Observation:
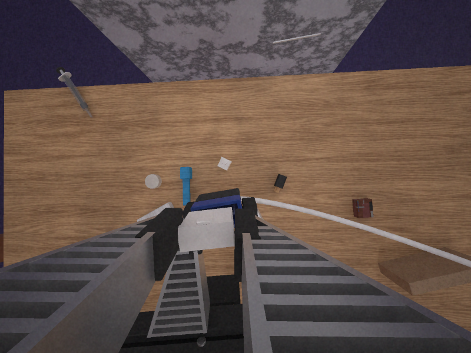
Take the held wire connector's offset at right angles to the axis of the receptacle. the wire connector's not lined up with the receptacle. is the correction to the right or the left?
to the right
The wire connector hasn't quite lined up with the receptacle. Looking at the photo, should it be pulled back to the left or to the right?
It should be pulled back to the right.
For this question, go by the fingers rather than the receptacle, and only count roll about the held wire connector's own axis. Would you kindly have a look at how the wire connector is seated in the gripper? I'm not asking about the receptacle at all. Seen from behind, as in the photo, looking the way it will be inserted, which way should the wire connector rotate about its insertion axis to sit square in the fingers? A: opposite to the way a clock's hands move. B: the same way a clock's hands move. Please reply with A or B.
B
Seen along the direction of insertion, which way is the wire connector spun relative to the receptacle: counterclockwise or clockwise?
It's spun clockwise.
